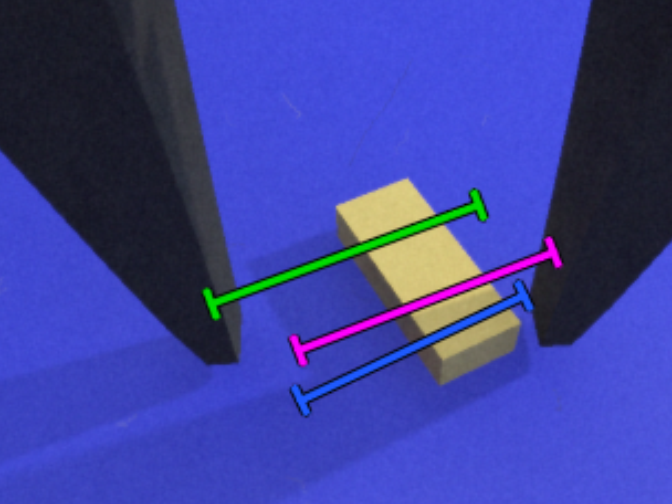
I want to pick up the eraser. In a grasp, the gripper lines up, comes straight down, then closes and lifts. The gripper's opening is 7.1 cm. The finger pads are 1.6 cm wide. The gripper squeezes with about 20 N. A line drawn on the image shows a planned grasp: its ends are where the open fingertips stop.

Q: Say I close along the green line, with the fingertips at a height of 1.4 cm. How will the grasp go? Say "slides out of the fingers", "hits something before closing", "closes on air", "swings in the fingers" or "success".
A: closes on air
